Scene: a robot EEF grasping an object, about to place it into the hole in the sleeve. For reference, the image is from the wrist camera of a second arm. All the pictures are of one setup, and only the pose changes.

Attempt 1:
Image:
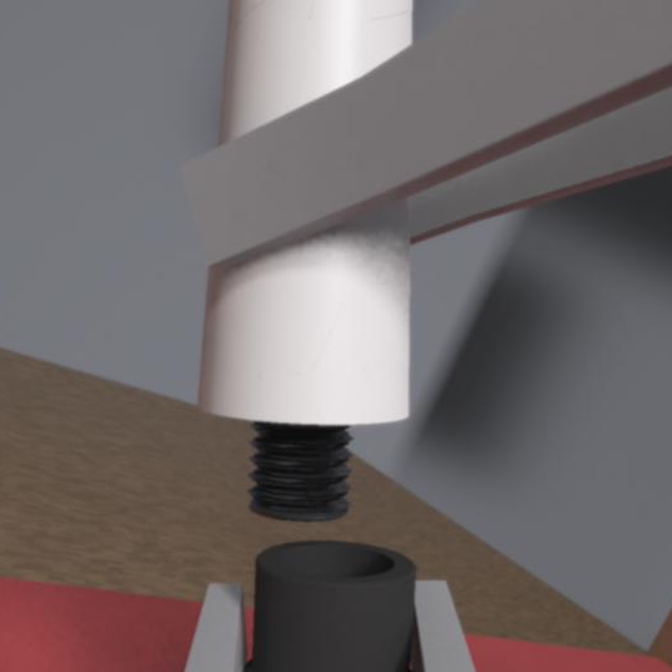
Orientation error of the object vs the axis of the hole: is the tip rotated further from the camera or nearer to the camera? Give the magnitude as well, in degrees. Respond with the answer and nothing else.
0°
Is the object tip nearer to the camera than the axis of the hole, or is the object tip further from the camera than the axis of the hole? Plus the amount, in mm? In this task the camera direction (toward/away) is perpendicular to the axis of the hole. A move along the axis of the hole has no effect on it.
6 mm further
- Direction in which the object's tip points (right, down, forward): [-0.04, 0.99, 0.16]
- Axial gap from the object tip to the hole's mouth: 6 mm

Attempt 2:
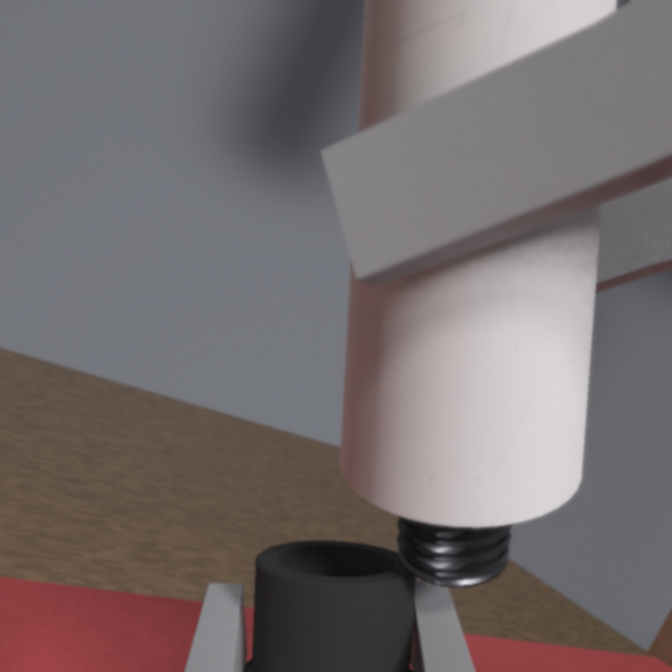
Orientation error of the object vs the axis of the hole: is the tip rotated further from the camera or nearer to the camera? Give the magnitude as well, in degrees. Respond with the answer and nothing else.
20° further
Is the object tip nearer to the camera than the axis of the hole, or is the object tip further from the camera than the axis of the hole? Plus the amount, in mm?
3 mm nearer
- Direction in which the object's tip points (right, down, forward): [0.03, 0.87, 0.48]
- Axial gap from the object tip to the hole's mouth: 3 mm

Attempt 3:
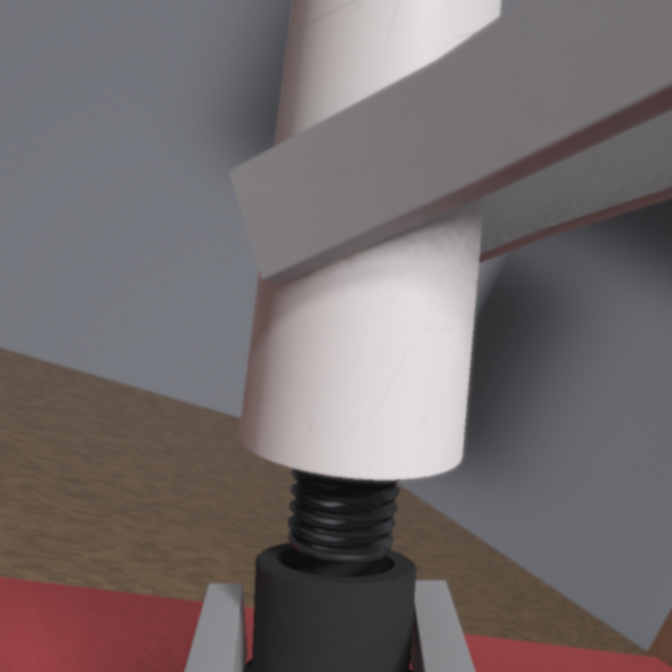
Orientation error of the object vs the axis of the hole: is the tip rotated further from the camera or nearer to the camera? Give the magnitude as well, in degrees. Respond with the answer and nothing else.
8° further
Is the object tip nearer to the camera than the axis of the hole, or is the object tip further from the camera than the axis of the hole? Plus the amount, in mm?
0 mm
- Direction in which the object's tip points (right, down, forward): [-0.08, 0.95, 0.30]
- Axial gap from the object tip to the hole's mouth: 3 mm

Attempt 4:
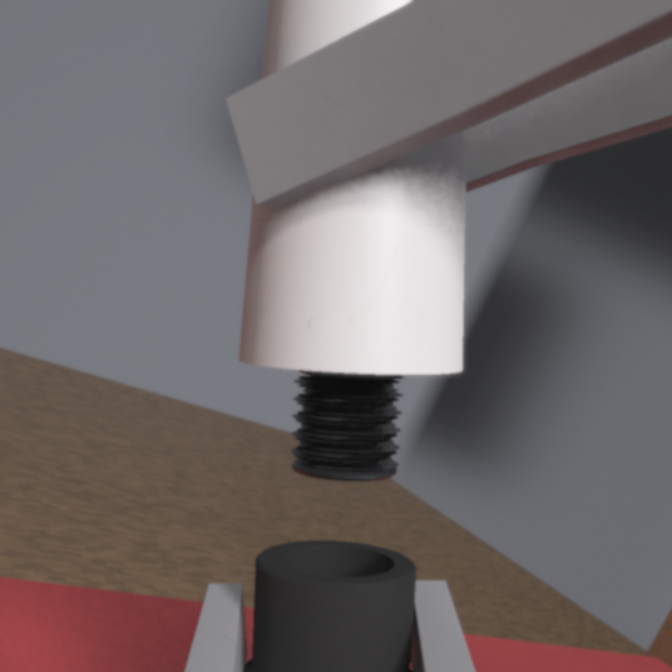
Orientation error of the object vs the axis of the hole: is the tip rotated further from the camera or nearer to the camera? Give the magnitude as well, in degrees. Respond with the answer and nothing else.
0°
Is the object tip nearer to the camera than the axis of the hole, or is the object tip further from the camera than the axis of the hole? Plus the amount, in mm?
0 mm
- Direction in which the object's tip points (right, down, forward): [-0.04, 0.99, 0.16]
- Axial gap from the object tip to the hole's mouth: 13 mm

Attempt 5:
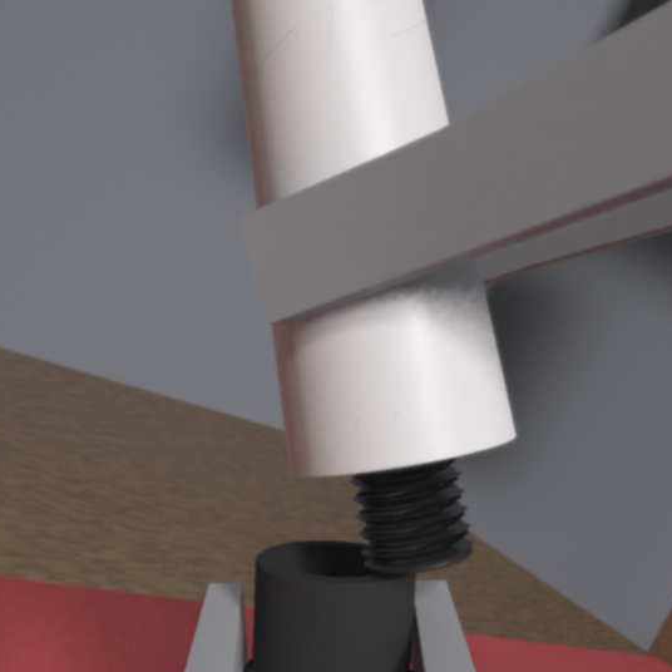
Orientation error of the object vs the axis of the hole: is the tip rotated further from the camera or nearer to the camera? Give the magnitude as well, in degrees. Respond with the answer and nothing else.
3° nearer
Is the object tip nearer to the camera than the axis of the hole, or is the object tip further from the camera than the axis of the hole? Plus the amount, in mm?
4 mm nearer
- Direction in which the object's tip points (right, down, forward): [0.18, 0.98, 0.08]
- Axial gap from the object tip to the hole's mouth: 2 mm

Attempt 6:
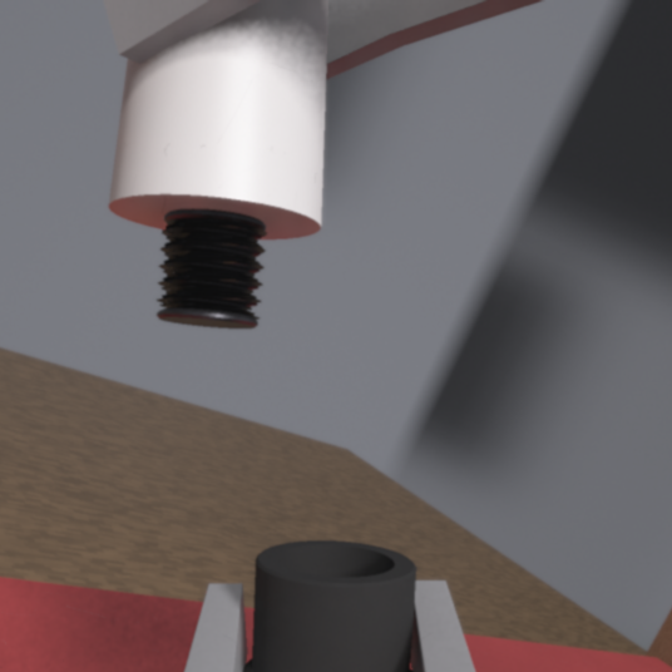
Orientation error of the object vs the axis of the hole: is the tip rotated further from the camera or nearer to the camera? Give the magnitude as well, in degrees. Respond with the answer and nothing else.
7° nearer
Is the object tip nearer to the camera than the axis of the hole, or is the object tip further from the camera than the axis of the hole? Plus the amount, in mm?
9 mm further
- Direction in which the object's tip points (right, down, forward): [-0.08, 1.00, 0.04]
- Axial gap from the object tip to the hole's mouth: 34 mm
